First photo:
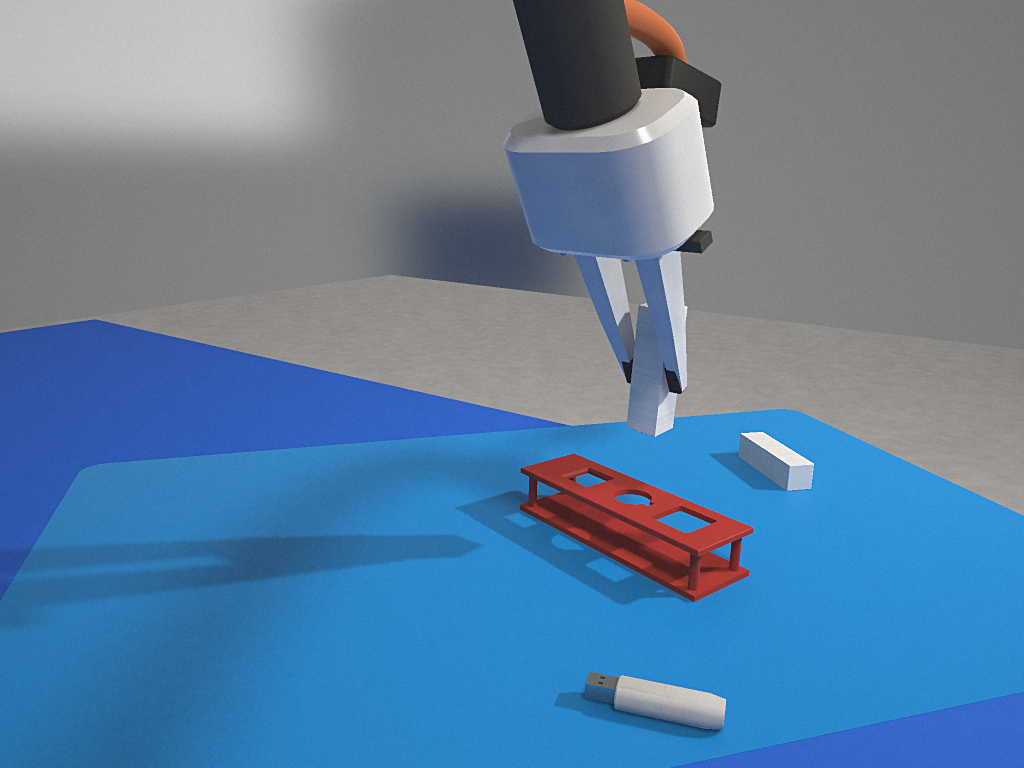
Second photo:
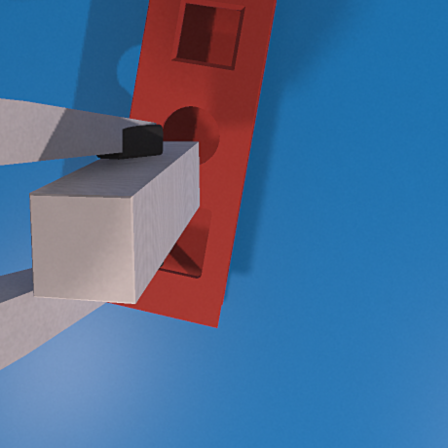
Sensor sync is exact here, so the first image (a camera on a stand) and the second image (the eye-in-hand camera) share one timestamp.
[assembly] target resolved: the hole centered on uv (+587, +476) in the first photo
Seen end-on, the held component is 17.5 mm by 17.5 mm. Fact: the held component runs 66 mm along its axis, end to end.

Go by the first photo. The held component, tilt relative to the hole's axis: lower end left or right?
Left
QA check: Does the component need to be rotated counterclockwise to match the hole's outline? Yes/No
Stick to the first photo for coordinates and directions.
No
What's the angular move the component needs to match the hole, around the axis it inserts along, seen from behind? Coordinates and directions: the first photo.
10 degrees clockwise
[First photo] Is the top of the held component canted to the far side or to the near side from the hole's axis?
Near side
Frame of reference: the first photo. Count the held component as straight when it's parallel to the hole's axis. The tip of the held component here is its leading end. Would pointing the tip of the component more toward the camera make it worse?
No
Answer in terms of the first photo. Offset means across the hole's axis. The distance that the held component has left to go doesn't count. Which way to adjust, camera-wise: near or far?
Far.
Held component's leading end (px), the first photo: (649, 427)
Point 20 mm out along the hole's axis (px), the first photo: (588, 444)
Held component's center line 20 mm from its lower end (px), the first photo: (653, 392)
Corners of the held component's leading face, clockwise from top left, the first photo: (626, 427), (644, 418), (672, 428), (654, 437)
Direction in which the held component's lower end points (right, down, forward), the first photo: [-0.04, 0.94, 0.34]
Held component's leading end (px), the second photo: (167, 173)
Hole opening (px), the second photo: (207, 33)
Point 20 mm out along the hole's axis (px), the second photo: (201, 24)
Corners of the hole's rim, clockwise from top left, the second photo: (184, 1), (240, 9), (230, 66), (175, 57)
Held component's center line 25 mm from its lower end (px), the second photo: (145, 192)
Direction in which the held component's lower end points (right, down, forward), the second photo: [0.20, -0.09, 0.98]
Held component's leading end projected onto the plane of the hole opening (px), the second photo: (187, 160)
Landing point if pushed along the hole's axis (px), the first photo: (645, 501)
